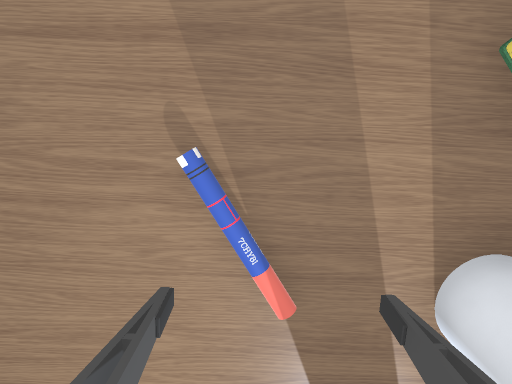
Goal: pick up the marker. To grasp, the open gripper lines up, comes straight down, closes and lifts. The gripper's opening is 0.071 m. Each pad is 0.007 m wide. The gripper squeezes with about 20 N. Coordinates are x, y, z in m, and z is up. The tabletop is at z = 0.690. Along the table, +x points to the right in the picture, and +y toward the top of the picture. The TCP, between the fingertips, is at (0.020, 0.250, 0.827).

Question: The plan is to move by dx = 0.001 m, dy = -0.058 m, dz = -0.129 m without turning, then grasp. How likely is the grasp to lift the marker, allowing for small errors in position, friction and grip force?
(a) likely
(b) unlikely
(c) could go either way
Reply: c

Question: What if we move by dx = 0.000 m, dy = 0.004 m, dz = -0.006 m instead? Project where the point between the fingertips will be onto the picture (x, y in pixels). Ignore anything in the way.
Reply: (276, 281)

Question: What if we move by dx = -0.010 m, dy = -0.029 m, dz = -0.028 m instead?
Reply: (250, 328)

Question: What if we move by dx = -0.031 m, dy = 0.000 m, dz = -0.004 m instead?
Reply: (189, 294)

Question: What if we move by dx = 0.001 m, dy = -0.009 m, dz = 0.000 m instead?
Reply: (279, 322)

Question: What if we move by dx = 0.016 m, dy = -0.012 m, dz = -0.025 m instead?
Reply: (311, 294)

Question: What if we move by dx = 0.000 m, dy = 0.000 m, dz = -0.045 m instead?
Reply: (271, 250)

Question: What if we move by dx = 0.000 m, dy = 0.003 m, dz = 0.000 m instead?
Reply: (277, 290)
